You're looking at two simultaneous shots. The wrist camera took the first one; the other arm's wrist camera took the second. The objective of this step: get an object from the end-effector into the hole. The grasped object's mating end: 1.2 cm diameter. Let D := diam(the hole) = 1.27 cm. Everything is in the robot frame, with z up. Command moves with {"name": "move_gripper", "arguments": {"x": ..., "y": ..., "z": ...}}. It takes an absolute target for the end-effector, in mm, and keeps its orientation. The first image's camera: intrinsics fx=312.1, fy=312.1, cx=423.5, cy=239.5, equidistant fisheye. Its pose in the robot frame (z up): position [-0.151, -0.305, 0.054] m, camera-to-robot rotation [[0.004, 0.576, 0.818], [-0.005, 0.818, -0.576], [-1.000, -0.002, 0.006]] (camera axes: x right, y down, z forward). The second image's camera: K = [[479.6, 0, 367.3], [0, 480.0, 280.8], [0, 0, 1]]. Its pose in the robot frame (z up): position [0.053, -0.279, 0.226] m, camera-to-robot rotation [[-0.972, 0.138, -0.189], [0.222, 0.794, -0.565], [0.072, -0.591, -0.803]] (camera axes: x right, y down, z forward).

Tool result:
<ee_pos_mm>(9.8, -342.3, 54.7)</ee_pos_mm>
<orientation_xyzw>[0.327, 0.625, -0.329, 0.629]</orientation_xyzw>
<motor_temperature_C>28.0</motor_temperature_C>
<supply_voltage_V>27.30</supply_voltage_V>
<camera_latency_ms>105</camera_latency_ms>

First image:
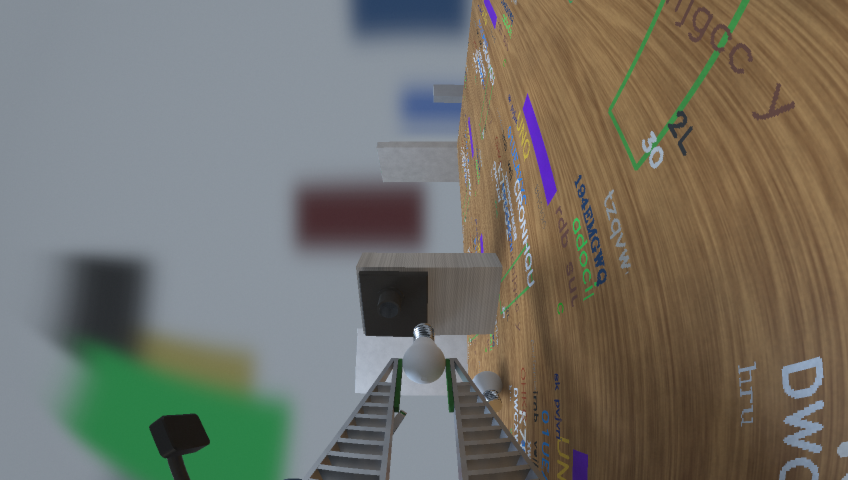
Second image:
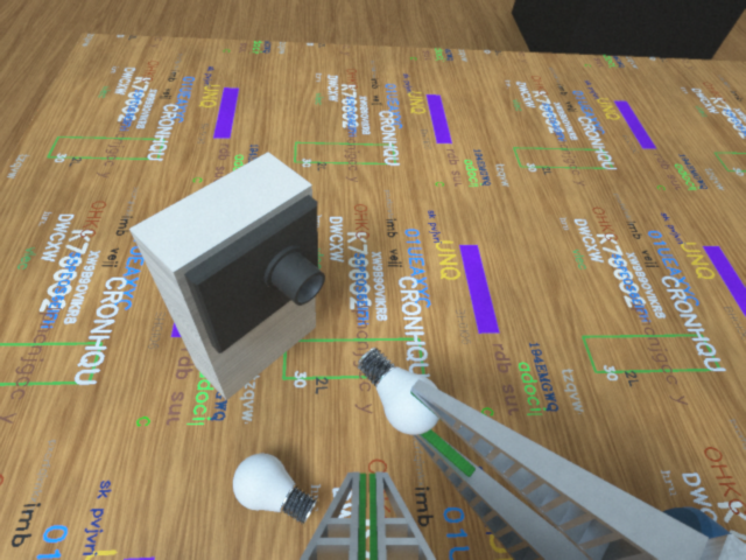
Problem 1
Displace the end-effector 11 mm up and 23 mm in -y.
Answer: {"name": "move_gripper", "arguments": {"x": 9.8, "y": -365.3, "z": 65.7}}
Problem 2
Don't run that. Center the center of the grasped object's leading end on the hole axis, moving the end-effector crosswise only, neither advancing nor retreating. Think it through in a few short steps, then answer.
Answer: Now at (9.8, -342.3, 54.7)
Move by (3.7, 2.5, 23.5)
x: 9.8 + 3.7 = 13.5
y: -342.3 + 2.5 = -339.8
z: 54.7 + 23.5 = 78.2
Answer: {"name": "move_gripper", "arguments": {"x": 13.5, "y": -339.8, "z": 78.2}}
